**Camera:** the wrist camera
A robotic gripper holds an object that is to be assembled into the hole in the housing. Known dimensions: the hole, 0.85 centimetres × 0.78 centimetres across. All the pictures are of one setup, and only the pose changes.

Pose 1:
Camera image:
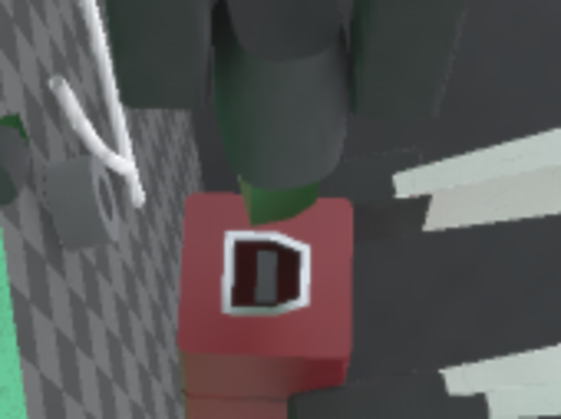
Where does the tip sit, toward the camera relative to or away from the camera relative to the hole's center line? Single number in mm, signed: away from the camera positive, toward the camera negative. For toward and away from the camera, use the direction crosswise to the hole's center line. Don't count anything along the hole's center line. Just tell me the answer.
2.1
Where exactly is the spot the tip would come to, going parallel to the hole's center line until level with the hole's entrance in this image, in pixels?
(271, 257)
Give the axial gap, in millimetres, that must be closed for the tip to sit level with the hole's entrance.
16.2 mm

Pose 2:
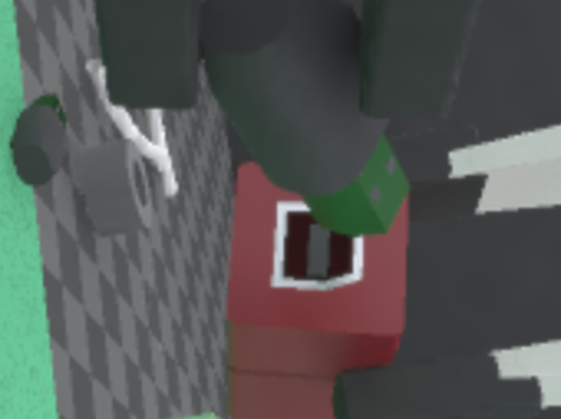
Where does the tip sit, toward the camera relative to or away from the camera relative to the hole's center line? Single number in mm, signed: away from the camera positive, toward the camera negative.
-1.3
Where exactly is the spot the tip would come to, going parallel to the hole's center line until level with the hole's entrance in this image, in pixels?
(356, 263)
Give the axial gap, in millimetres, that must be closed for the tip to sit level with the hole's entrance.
13.7 mm

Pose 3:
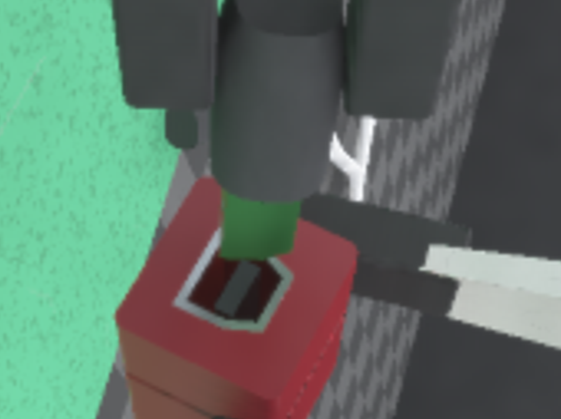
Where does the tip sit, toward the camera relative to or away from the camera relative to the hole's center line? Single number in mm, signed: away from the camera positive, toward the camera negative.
3.0
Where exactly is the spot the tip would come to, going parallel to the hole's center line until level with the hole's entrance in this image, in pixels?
(254, 259)
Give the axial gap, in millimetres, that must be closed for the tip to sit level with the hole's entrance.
6.7 mm

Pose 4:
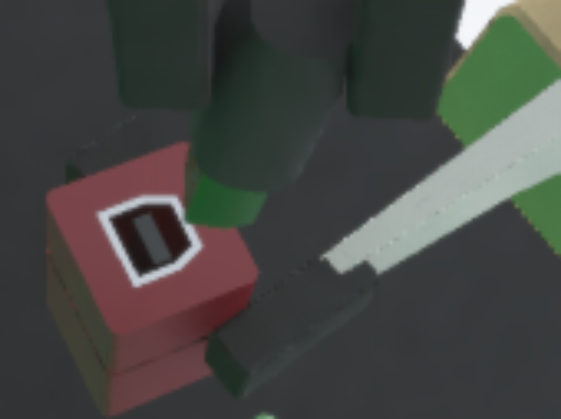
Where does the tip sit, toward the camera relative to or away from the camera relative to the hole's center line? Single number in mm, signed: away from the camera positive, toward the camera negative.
-5.3
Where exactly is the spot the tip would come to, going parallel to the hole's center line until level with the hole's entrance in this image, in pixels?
(195, 286)
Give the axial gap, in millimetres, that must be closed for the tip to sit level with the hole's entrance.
23.7 mm
